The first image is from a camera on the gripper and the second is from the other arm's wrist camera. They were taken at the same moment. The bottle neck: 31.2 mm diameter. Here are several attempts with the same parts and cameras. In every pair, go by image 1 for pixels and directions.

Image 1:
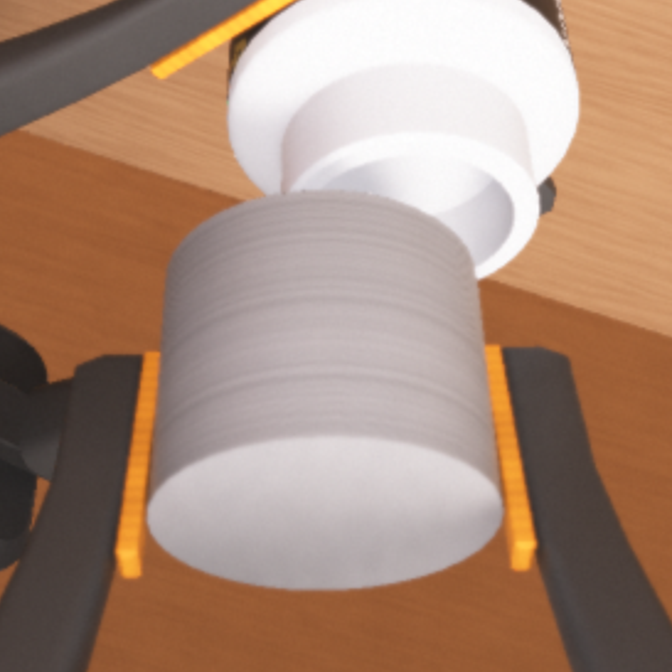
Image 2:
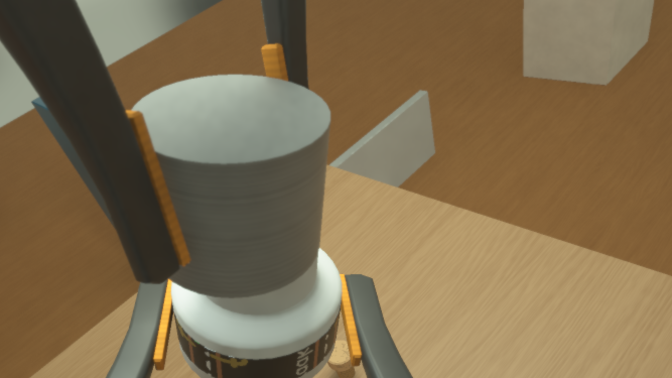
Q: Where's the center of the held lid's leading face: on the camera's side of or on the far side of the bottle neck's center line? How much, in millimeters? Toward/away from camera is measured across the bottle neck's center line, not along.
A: Far side, 2.0 mm
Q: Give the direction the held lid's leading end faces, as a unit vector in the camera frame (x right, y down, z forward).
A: [-0.02, -0.80, 0.60]

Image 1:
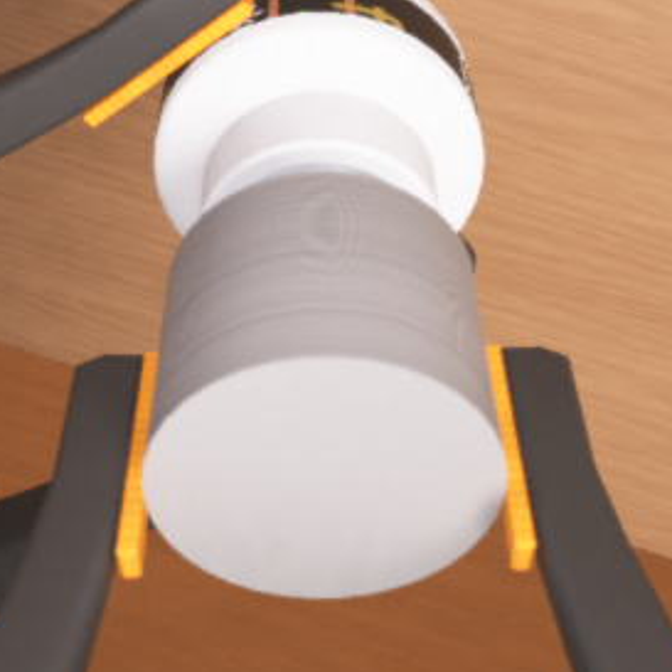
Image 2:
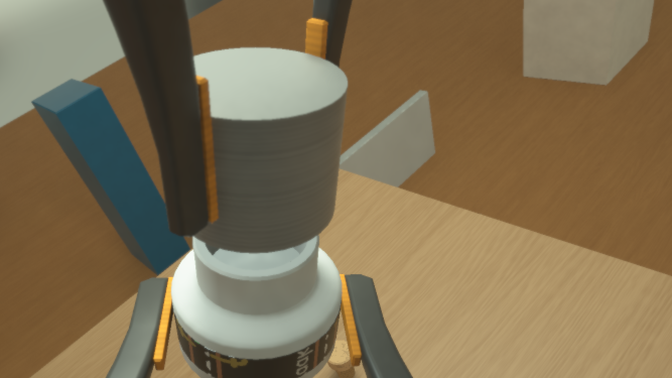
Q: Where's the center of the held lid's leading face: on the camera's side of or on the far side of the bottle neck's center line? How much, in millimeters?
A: 0.0 mm
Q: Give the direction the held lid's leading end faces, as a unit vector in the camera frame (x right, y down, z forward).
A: [-0.02, -0.63, 0.78]

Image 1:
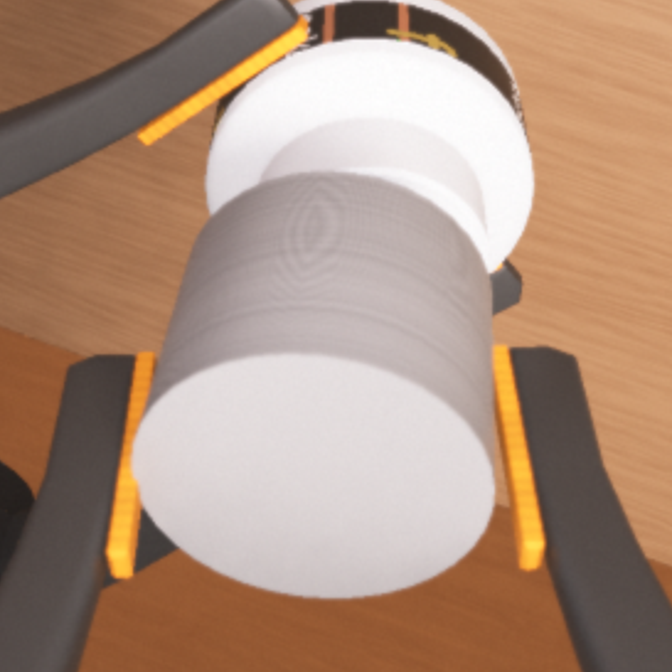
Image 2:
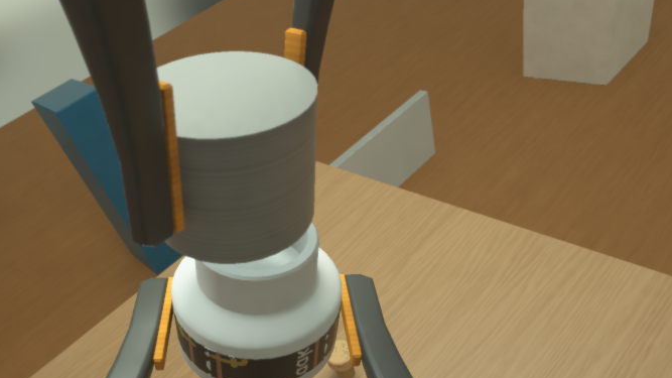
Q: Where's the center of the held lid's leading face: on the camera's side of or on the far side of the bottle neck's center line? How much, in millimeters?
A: Camera's side, 3.2 mm
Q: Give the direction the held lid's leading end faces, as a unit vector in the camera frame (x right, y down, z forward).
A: [0.10, -0.62, 0.78]
